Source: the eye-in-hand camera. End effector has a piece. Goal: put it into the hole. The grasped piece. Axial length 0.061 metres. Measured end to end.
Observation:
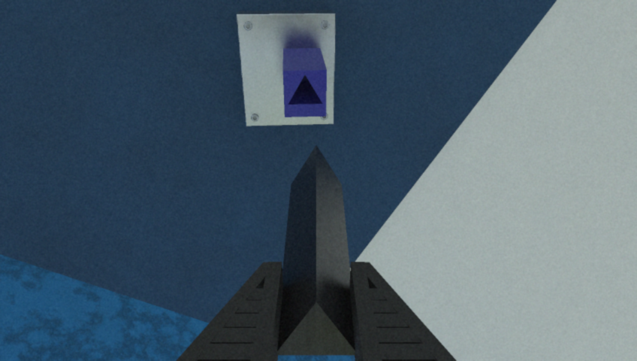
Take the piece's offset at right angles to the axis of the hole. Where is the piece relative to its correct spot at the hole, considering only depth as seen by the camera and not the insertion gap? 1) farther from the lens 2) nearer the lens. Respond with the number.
2
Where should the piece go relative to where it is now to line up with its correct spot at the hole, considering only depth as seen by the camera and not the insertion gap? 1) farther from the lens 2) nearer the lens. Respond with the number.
1
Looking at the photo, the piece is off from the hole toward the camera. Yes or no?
Yes
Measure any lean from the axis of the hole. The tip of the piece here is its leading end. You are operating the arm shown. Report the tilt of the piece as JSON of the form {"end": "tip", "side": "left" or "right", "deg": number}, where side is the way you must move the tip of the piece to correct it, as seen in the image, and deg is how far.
{"end": "tip", "side": "left", "deg": 4}
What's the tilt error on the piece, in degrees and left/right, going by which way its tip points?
4° right
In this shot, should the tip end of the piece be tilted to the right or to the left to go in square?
It should be tilted to the left.
